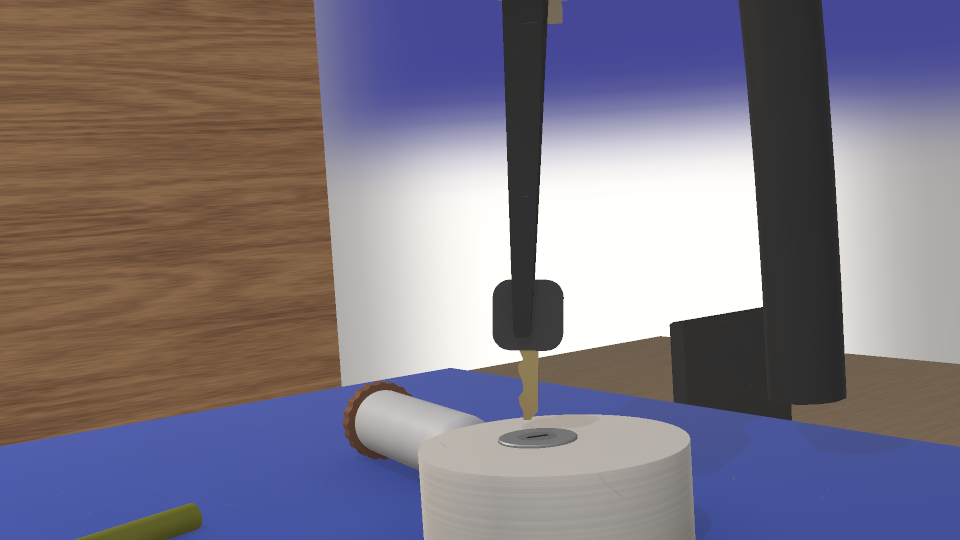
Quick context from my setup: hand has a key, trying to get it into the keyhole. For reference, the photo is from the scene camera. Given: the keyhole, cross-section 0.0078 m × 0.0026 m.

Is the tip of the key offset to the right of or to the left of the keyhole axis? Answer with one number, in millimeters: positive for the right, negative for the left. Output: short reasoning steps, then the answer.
Tip at (527, 419), keyhole at (537, 436)
Gap along the axis ≈ 6.3 mm
Pushed straight in, it lands at (528, 437)
Its miss has a component of 9.5 px to the left
Scale that way ≈ 2.97 px/mm
Offset = 9.5 / 2.97 = 3.2 mm
Answer: -3.2
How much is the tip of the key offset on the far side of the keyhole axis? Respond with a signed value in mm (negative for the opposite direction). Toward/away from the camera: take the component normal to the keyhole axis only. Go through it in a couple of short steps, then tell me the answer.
Tip at (527, 419), keyhole at (537, 436)
Gap along the axis ≈ 6.3 mm
Pushed straight in, it lands at (528, 437)
Its miss has a component of 1.1 px nearer to the camera
Scale that way ≈ 0.65 px/mm
Offset = 1.1 / 0.65 = 1.7 mm
Answer: -1.7
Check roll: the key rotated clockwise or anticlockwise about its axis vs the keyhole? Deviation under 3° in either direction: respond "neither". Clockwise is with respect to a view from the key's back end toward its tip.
clockwise
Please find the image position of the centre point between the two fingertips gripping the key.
(522, 336)
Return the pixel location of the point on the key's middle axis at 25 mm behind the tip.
(527, 345)
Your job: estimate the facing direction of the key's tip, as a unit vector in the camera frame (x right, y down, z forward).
[-0.01, 1.00, 0.03]
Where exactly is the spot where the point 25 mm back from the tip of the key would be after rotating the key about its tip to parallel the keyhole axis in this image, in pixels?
(522, 345)
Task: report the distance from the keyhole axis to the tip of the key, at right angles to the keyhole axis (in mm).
3.6 mm
